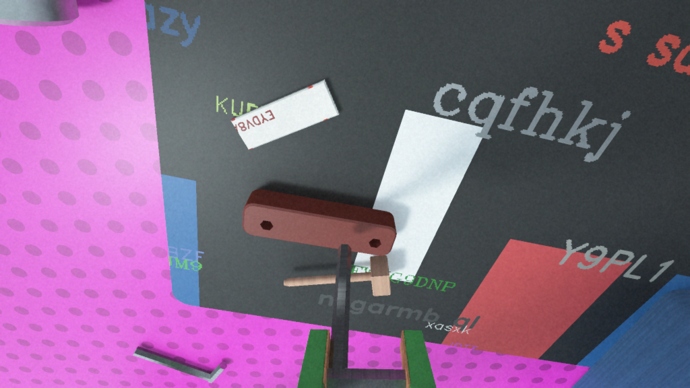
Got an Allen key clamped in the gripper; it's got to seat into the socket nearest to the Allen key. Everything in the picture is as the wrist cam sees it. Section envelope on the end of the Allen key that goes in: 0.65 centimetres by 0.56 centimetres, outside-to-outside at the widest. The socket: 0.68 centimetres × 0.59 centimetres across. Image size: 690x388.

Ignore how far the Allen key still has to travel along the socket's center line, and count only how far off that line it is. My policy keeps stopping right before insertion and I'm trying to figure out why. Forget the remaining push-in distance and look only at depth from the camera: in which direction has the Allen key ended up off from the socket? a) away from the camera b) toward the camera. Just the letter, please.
b

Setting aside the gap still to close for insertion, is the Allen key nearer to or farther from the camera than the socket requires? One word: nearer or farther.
nearer

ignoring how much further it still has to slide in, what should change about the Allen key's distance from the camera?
make it farther

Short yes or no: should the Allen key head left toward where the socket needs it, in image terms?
No

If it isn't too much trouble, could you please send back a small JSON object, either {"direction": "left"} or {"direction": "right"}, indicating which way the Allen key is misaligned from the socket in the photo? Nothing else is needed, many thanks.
{"direction": "left"}

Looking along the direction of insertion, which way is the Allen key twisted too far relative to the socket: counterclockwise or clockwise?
counterclockwise
